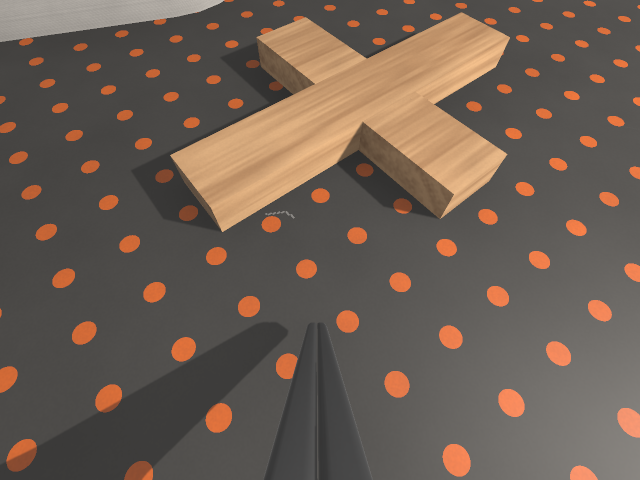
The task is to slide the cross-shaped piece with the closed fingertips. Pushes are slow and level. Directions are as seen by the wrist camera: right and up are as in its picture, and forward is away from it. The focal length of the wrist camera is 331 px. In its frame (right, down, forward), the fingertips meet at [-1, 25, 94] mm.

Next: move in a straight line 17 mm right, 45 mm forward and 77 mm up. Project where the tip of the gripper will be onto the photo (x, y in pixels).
[359, 114]

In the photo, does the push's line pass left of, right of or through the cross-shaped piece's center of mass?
Through it

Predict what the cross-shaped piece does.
It slides along with almost no turn.

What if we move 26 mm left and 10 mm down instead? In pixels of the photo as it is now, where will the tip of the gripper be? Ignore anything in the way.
[223, 363]

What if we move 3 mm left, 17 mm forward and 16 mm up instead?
[308, 265]

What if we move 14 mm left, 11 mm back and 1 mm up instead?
[261, 333]

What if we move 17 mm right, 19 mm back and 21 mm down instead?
[391, 443]
